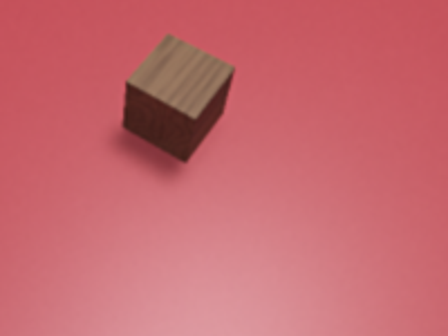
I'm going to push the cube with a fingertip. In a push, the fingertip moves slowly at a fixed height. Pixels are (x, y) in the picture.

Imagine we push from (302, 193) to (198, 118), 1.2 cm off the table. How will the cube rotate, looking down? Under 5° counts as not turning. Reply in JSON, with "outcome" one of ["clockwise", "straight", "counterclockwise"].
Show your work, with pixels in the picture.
In the picture, it goes mostly left.
The center of mass is at (176, 98).
The push's line passes through the center of mass.
Pushing left, through the center of mass, slides it with almost no turn.
Answer: {"outcome": "straight"}
